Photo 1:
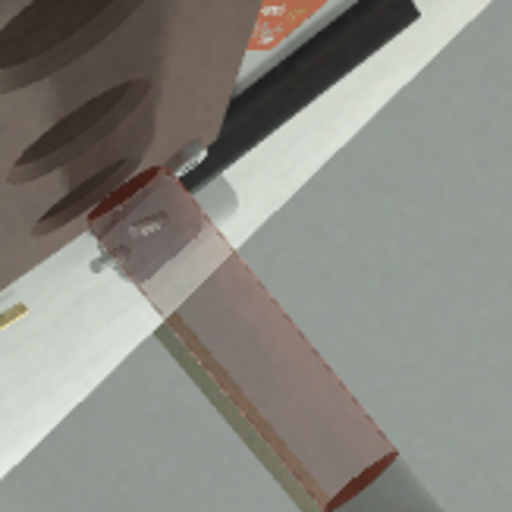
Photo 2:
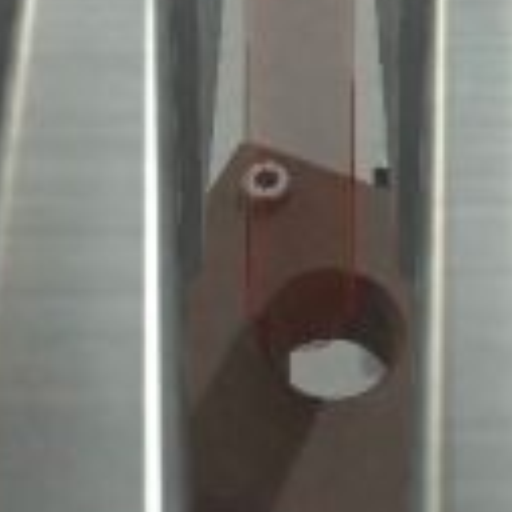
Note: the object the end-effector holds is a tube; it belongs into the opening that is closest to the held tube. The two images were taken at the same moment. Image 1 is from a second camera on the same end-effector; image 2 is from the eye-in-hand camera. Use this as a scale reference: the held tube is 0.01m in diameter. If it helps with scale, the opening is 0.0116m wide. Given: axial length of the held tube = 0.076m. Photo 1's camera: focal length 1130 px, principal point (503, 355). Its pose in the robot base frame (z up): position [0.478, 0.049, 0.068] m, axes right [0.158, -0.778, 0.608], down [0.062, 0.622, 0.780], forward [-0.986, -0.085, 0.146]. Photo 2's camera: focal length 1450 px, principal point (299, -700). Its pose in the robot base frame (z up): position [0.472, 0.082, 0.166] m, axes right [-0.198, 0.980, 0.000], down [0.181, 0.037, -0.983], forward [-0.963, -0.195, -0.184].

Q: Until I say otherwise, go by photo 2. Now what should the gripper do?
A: Move the tube 3.0 mm right. Then push it straight in.
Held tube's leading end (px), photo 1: (124, 192)
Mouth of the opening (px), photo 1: (87, 195)
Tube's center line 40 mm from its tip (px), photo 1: (373, 496)
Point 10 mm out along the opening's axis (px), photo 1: (152, 275)
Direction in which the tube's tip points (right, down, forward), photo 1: [-0.61, -0.78, -0.15]
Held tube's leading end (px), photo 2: (299, 309)
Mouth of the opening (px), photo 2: (332, 330)
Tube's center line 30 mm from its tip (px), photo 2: (299, 22)
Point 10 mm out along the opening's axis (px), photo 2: (332, 237)
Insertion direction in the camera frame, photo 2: [0.00, 0.98, 0.18]
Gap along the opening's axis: 1.9 mm
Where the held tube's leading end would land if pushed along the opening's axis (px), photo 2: (299, 326)
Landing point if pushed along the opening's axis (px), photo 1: (111, 177)
